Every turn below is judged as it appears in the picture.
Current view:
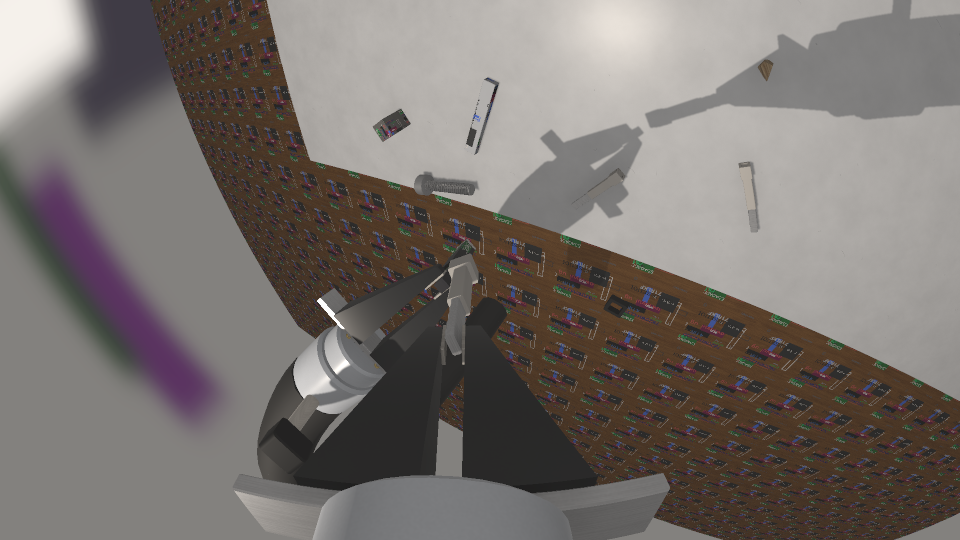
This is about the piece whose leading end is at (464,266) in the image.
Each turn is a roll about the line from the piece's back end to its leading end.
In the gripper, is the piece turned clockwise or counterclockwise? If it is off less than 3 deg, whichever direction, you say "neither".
Counterclockwise
